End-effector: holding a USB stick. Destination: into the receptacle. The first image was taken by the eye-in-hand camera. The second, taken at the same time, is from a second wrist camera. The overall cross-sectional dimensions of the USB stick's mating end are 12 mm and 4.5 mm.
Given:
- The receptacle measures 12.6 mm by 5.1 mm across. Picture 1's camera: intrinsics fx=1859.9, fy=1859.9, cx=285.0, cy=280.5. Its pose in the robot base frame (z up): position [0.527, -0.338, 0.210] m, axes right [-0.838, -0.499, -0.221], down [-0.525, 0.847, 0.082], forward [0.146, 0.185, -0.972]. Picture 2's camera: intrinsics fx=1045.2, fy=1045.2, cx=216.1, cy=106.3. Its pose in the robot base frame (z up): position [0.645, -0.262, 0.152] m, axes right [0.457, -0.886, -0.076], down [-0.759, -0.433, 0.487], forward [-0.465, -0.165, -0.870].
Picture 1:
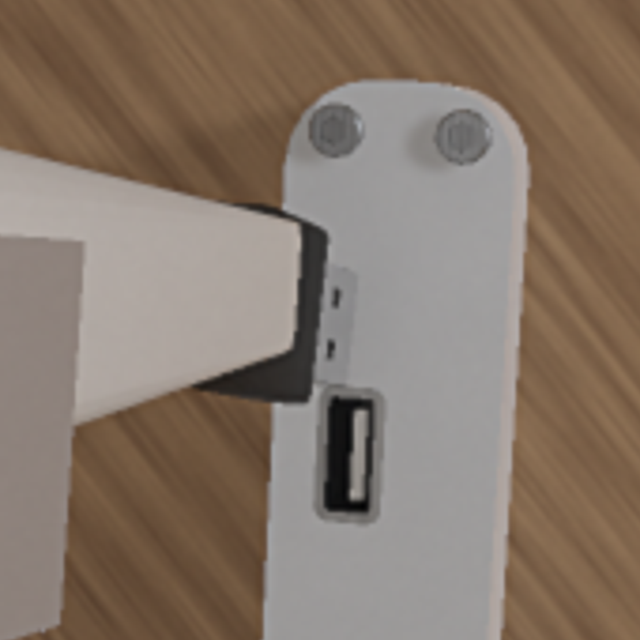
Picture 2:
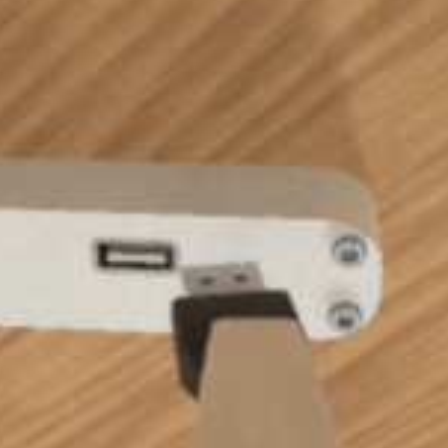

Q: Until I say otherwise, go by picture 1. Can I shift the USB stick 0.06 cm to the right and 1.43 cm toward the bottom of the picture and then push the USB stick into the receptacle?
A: Not yet. Swing the USB stick's back end 11 degrees to the right and 12 degrees toward the bottom of the picture, pivoting on its leading end. Then make that move, and push it straight in.
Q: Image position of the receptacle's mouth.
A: (349, 455)
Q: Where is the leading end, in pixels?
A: (333, 328)
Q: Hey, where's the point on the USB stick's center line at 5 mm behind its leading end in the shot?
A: (315, 323)
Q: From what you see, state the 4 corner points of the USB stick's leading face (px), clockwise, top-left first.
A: (319, 270), (359, 273), (347, 388), (307, 384)
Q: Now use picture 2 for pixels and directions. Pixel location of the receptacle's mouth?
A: (135, 256)
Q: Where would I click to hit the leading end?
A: (219, 276)
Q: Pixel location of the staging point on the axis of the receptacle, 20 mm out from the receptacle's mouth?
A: (116, 339)
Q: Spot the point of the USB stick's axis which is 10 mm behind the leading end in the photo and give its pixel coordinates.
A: (228, 306)
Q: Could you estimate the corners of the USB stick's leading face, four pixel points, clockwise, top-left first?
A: (181, 265), (256, 260), (257, 285), (181, 291)
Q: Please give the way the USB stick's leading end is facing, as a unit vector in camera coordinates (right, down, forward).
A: [-0.13, -0.30, 0.94]
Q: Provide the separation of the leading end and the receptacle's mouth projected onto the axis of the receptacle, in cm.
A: 0.58 cm
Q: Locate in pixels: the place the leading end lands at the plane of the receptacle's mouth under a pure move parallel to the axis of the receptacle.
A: (222, 253)
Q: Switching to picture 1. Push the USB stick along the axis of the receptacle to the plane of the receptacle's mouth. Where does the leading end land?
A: (344, 323)
